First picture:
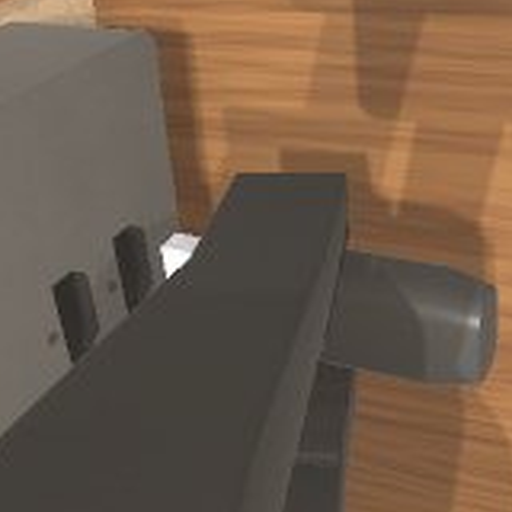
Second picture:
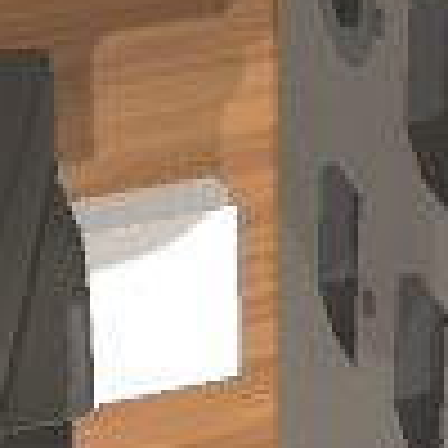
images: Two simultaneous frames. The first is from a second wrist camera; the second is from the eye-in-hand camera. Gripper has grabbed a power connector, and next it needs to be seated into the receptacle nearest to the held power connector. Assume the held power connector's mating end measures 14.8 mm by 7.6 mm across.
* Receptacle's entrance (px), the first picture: (134, 266)
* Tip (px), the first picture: (179, 273)
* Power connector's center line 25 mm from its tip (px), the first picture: (313, 301)
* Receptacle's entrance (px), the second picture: (337, 254)
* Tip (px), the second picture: (224, 265)
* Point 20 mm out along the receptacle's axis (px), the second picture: (81, 302)
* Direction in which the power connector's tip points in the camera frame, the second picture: [0.95, -0.15, 0.28]
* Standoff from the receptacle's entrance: 8.7 mm
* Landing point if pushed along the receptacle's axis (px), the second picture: (332, 245)
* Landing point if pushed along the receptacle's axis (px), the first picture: (139, 263)
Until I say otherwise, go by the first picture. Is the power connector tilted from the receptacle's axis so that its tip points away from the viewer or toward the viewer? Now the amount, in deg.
0°
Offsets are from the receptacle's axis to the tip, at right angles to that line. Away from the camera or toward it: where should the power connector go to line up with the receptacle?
Toward it
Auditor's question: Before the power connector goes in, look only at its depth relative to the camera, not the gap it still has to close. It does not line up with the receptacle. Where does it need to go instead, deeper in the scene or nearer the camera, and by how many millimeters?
Nearer the camera, 1.0 mm
